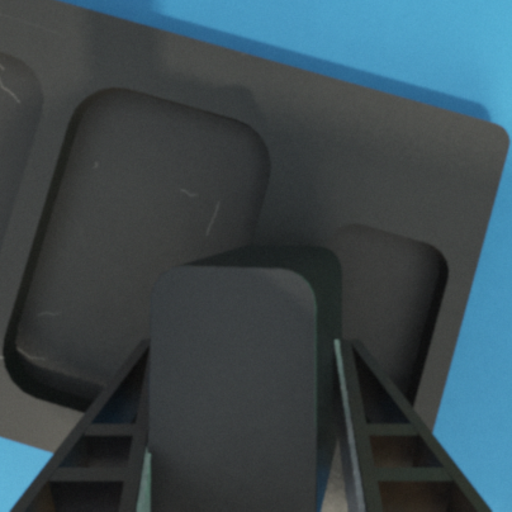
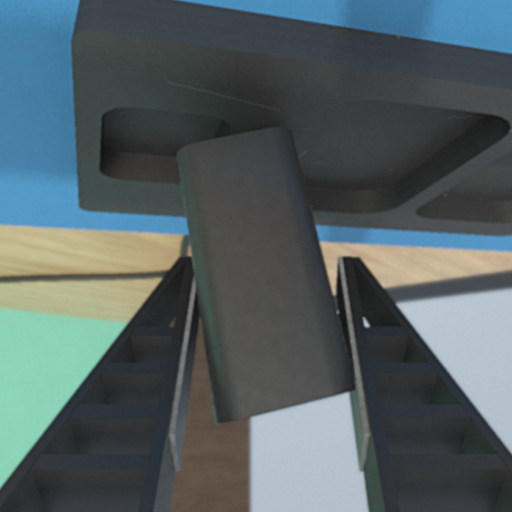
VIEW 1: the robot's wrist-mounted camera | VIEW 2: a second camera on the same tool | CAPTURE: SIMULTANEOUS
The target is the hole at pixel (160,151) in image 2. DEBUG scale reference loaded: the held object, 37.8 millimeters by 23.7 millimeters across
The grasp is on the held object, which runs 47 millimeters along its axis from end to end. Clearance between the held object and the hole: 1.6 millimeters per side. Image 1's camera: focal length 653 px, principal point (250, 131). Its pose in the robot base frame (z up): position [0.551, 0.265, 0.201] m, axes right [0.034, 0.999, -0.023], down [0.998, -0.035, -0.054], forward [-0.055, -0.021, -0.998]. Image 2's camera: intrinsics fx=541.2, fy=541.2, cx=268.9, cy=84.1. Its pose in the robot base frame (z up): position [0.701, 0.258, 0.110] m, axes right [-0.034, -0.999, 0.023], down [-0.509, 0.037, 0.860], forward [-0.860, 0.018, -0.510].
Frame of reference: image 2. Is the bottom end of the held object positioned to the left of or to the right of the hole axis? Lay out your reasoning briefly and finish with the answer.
Leading end at (238, 166), hole at (160, 151)
Gap along the axis ≈ 4.6 mm
Pushed straight in, it lands at (238, 147)
Its miss has a component of 77.8 px right
Scale that way ≈ 4.35 px/mm
Offset = 77.8 / 4.35 = 17.9 mm
=> right

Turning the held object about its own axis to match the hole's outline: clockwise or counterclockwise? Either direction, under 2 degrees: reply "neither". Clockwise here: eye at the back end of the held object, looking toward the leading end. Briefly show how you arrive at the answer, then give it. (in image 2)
Across its leading end, its midline runs from (186, 176) to (289, 155)
Matched to the hole, that would run from (186, 171) to (286, 161)
So it's rolled about 16° counterclockwise
=> clockwise

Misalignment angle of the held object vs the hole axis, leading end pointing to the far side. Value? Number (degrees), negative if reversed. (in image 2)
-2

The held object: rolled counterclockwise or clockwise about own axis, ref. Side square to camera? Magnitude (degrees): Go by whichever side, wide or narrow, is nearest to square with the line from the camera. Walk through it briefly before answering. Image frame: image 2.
Across its leading end, its midline runs from (186, 176) to (289, 155)
Square to the camera, that would run from (186, 177) to (289, 155)
So it's rolled about 1° clockwise
=> clockwise, 1 degree

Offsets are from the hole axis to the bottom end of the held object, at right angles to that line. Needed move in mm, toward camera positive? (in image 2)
-3.7 mm

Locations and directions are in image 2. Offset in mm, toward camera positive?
3.7 mm
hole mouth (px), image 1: (369, 326)
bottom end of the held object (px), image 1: (284, 337)
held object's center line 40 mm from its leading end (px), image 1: (241, 392)
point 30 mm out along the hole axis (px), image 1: (397, 369)
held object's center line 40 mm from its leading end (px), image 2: (276, 360)
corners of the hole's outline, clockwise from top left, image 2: (102, 103), (236, 118), (202, 186), (98, 178)
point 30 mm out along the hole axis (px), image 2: (148, 287)
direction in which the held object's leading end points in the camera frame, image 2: [-0.21, -0.87, 0.45]
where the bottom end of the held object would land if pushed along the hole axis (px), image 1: (284, 332)

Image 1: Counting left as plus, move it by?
-18.2 mm
